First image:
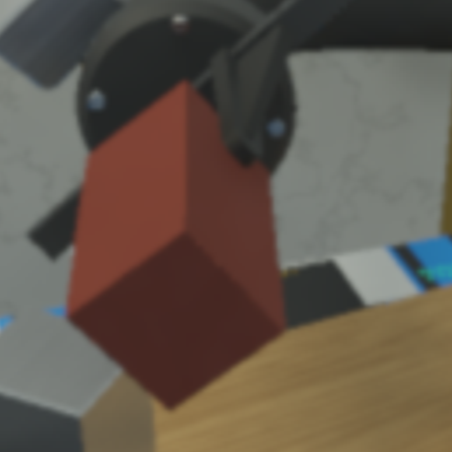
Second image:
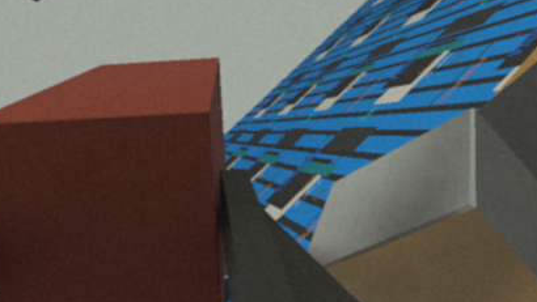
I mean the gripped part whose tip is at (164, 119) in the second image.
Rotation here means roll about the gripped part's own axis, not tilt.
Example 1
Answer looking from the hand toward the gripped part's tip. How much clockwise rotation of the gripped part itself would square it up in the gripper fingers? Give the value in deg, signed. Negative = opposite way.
+3

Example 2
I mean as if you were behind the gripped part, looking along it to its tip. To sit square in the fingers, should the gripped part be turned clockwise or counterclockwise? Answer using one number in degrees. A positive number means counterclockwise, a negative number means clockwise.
-3

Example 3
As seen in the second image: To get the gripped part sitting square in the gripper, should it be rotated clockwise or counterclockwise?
clockwise

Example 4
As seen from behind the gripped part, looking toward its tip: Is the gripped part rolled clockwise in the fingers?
no
